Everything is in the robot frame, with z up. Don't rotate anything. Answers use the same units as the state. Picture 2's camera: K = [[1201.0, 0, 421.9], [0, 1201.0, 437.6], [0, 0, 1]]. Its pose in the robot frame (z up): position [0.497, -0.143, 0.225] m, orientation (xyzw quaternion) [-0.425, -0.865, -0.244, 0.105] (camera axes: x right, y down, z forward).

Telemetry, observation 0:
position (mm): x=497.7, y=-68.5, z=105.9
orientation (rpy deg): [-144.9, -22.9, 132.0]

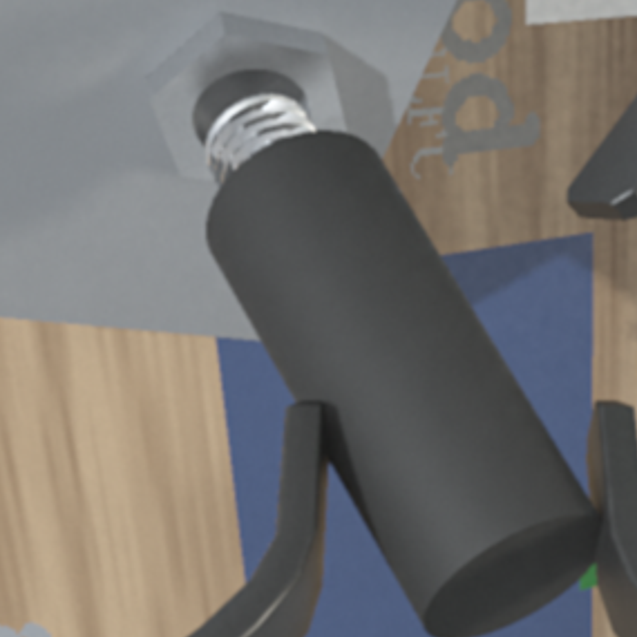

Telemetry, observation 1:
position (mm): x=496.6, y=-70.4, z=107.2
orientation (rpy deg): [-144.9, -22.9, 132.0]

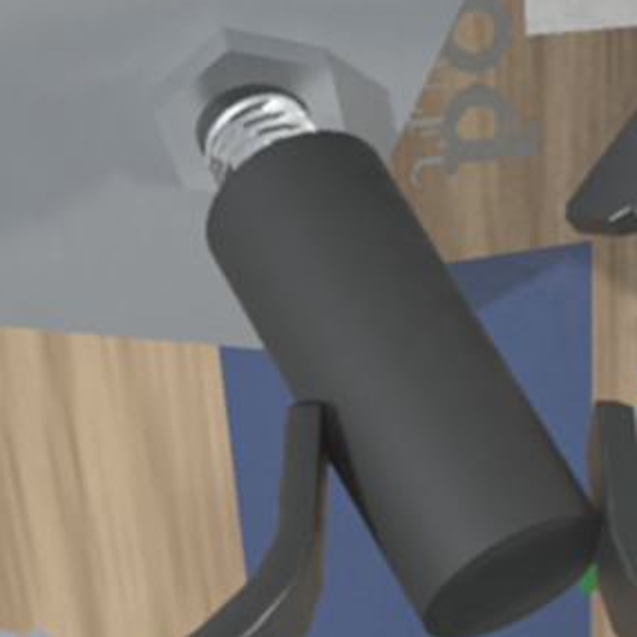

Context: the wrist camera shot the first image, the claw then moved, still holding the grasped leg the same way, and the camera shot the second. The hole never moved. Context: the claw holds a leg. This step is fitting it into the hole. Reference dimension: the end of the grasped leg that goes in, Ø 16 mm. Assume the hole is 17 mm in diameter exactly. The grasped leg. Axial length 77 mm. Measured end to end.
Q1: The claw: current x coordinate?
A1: 496.6 mm
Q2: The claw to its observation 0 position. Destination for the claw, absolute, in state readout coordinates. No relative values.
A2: x=497.7, y=-68.5, z=105.9
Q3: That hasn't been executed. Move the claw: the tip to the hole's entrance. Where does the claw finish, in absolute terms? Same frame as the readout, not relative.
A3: x=495.4, y=-69.5, z=100.8
